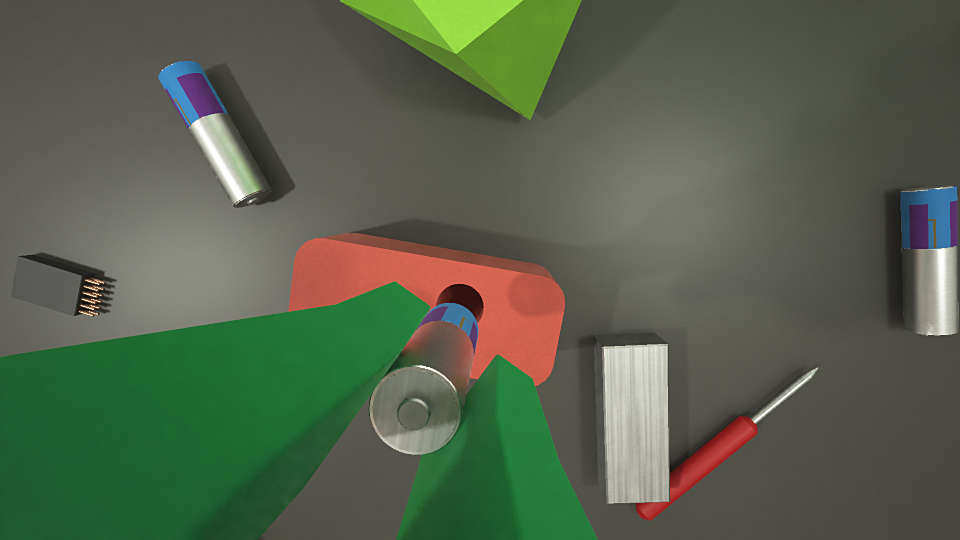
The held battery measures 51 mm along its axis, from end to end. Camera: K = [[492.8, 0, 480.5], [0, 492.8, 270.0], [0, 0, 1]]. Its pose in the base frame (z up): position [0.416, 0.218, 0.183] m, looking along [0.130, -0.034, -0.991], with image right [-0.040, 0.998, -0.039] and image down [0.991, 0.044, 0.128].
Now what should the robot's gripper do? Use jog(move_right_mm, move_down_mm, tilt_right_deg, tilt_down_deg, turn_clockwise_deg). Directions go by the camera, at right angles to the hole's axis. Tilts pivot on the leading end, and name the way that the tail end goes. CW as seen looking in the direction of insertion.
jog(0.1, 0.1, 0, 0, 0)

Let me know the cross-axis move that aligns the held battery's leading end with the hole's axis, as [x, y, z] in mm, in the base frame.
[0.1, 0.1, 0.0]

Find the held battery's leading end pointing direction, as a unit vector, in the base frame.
[0.00, 0.01, -1.00]

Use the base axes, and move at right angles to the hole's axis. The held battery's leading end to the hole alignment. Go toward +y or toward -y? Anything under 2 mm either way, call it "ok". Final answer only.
ok
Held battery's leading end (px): (450, 330)
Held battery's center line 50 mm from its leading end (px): (414, 411)
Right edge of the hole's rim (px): (483, 307)
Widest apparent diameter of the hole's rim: 48 px
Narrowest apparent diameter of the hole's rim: 46 px
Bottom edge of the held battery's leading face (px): (450, 357)
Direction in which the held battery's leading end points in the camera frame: [0.05, -0.12, 0.99]
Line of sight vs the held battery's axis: 15°

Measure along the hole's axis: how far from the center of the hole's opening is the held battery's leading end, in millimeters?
Unclear when looking along the axis: about 17 to 33 mm. A side view would help.
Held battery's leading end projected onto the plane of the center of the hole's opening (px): (459, 307)
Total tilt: 0°
